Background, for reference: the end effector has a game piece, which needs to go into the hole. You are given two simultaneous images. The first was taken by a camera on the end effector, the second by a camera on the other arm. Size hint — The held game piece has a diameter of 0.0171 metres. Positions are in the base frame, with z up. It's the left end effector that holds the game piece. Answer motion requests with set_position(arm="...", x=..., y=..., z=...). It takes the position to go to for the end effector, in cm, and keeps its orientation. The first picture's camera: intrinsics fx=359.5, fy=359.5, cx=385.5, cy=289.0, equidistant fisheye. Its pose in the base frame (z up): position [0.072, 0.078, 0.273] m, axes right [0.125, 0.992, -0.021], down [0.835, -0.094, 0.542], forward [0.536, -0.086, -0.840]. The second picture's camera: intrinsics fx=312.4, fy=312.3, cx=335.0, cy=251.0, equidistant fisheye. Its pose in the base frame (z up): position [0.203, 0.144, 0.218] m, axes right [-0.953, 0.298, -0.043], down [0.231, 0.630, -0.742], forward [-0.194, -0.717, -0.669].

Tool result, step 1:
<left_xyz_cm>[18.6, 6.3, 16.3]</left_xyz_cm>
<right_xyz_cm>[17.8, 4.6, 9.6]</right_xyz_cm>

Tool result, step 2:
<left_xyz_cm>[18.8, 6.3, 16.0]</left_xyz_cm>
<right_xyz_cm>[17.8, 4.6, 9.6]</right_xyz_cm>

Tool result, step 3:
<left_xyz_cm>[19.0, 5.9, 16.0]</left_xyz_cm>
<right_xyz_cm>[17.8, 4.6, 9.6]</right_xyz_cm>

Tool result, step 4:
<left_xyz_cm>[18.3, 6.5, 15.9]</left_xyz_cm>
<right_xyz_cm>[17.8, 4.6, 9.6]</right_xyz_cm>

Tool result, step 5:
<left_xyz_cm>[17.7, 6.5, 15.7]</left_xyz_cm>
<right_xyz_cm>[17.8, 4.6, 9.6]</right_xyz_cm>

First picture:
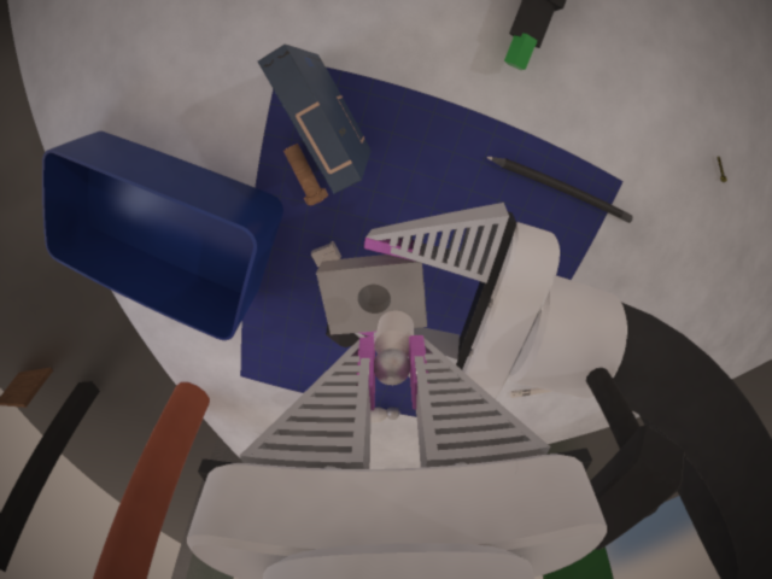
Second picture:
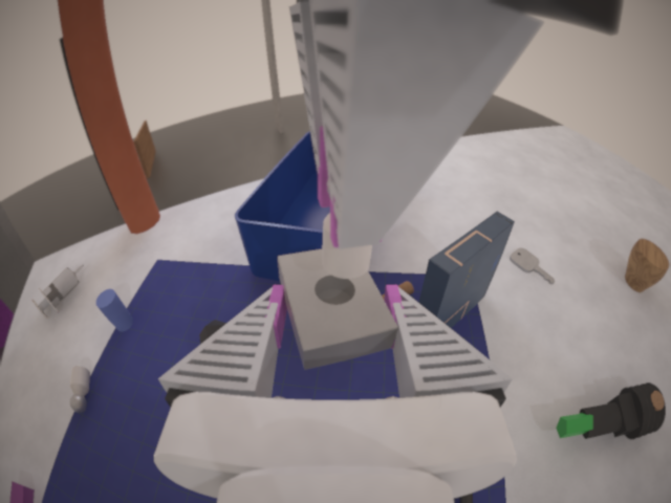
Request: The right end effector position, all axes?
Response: [17.8, 4.6, 9.6]
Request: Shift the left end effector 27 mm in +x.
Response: set_position(arm="left", x=20.4, y=6.5, z=15.7)
